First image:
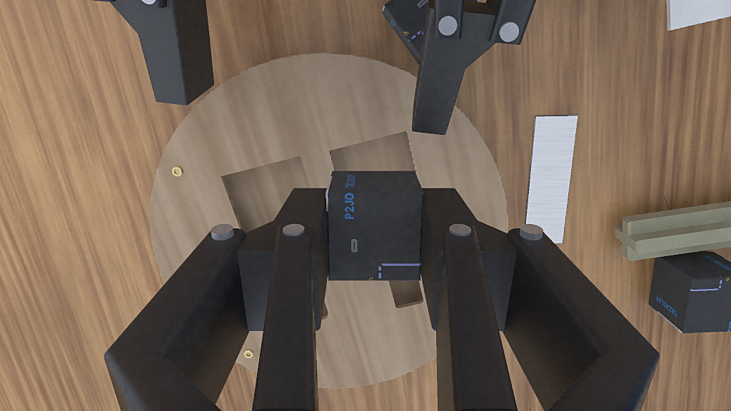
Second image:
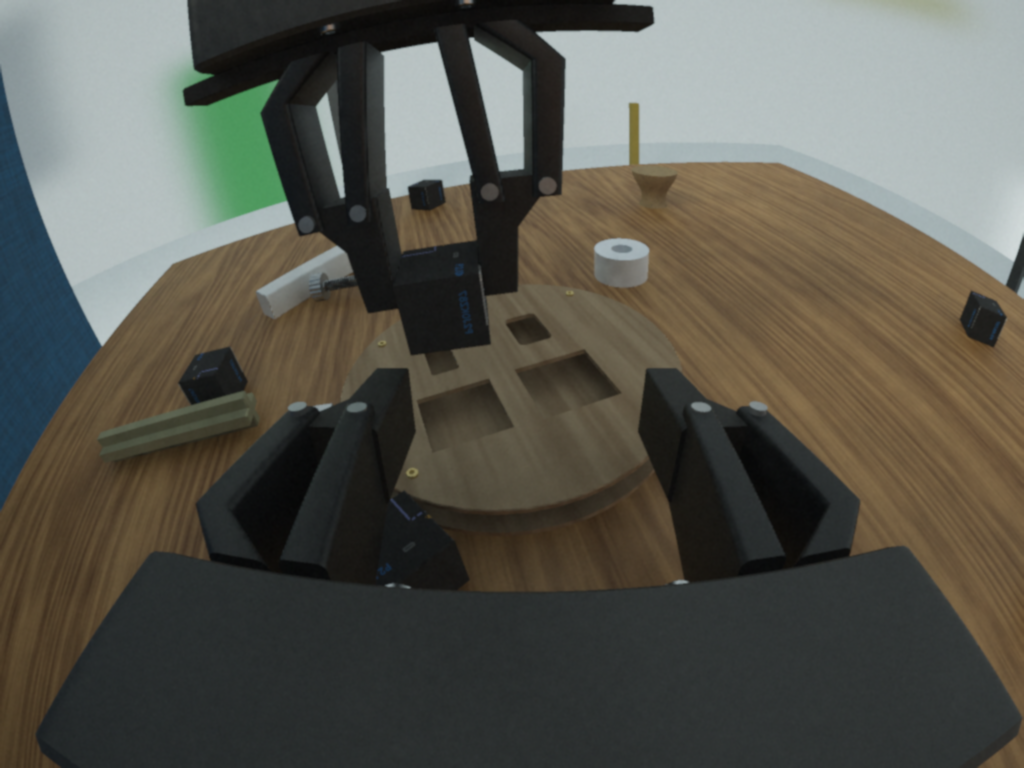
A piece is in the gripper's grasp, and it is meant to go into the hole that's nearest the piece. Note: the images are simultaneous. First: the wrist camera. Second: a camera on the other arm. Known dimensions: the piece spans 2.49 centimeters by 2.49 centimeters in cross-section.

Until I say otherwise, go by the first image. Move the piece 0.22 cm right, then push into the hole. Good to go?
No. Roll the piece 14° counterclockwise, as seen from its back end. Then make that move, and slide it straight in.

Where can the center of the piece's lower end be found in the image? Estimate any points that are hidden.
(373, 209)

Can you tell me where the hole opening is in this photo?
(377, 178)

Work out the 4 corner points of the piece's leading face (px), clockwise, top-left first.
(334, 172), (412, 172), (410, 244), (335, 244)

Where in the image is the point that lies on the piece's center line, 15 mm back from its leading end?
(373, 225)

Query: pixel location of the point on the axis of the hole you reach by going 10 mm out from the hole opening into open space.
(377, 185)

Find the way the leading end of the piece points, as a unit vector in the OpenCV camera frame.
[0.00, -0.30, 0.95]

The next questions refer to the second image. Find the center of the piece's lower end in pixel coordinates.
(451, 329)

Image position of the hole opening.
(462, 412)

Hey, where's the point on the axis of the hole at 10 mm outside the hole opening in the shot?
(458, 392)

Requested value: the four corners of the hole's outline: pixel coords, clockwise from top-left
(416, 400), (488, 378), (514, 427), (432, 452)

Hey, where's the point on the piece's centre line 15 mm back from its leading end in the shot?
(443, 288)

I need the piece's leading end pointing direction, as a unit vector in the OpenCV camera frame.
[0.08, 0.77, 0.64]

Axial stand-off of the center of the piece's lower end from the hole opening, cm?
3.62 cm

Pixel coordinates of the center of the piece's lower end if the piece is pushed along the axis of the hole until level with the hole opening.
(468, 410)

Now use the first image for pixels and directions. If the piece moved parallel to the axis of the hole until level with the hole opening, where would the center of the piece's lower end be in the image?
(371, 180)
